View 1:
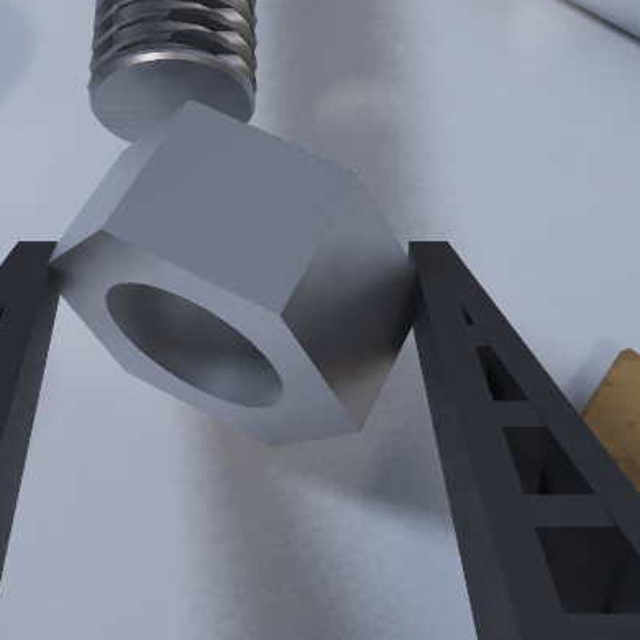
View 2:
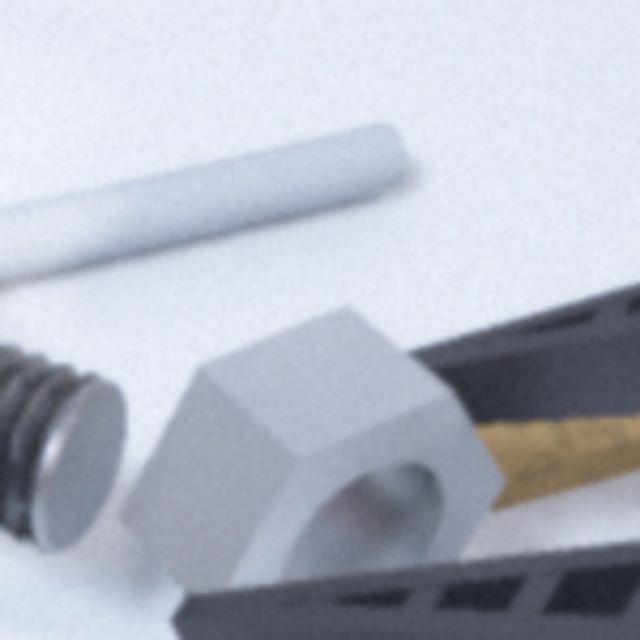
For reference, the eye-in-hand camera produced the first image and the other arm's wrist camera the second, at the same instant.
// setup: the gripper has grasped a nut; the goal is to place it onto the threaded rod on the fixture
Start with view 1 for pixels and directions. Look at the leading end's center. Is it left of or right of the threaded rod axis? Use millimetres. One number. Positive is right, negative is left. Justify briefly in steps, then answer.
Leading end at (270, 217), threaded rod at (172, 107)
Gap along the axis ≈ 14.9 mm
Pushed straight on, it lands at (267, 105)
Its miss has a component of 95.5 px right
Scale that way ≈ 8.68 px/mm
Offset = 95.5 / 8.68 = 11.0 mm
Answer: 11.0
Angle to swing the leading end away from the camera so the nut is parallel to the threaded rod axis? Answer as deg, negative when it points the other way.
1
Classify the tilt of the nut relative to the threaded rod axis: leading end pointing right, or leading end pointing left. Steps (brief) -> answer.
Leading end at (270, 217)
10 mm back along its center line: (226, 291)
If it were straight, that would be at (272, 301)
The difference has a component of 45.9 px left
At about 9.7 px/mm, that's 45.9 / 9.7 = 4.7 mm
Its tail end leans asin(4.7 / 10) = 28° that way, so its leading end points right
Answer: right
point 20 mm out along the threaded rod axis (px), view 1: (166, 261)
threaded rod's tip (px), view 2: (87, 468)
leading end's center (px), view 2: (263, 452)
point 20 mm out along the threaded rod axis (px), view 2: (260, 533)
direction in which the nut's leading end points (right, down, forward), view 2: [-0.52, -0.56, 0.64]
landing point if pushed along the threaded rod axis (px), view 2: (137, 407)
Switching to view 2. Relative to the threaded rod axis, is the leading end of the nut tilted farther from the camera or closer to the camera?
farther
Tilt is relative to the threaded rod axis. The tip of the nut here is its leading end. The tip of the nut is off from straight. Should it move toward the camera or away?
toward
